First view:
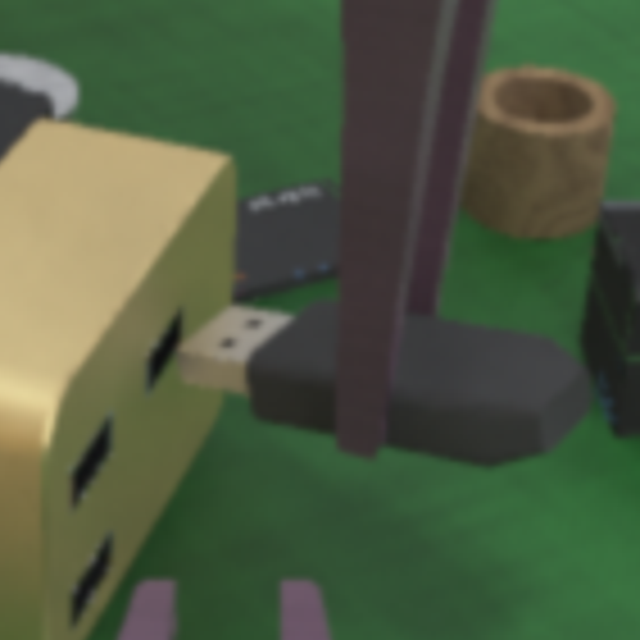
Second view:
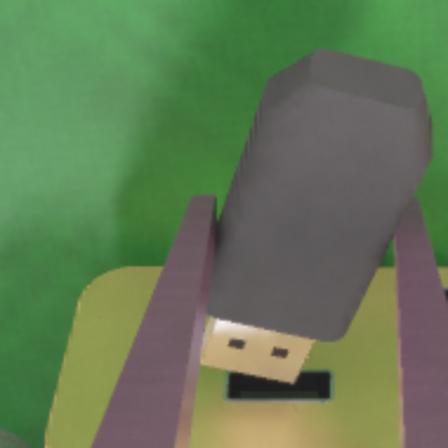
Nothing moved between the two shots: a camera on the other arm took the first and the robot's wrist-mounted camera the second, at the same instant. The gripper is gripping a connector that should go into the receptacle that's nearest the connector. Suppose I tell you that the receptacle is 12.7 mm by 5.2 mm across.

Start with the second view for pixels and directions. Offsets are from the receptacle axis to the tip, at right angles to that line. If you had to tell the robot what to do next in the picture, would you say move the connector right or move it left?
I'd say move it right.

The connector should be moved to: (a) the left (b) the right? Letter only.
b

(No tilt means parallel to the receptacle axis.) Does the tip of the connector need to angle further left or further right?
Further right

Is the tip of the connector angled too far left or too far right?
Too far left

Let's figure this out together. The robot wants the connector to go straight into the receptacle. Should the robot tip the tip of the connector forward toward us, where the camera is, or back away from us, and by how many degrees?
Forward toward us, 14 degrees.

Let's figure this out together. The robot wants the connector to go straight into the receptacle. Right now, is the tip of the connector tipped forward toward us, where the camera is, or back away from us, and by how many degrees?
Back away from us, 14 degrees.

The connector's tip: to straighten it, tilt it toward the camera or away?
Toward, by 14°.
